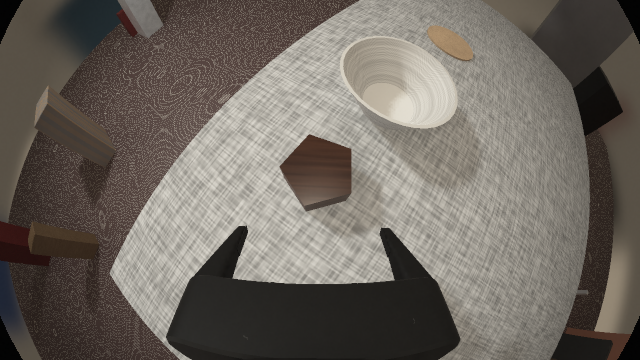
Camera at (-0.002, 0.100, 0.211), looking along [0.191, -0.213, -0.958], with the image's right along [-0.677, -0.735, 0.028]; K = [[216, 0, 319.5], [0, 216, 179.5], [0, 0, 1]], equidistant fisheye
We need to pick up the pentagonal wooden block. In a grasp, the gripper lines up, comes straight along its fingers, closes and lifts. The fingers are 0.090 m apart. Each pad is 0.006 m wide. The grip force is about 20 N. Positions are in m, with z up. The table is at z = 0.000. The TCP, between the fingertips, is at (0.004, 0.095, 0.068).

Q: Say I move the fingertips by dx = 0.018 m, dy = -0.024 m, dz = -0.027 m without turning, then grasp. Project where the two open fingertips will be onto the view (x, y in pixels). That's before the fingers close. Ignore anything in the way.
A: (265, 195) and (374, 196)

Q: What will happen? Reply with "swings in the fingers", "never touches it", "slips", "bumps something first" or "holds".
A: never touches it
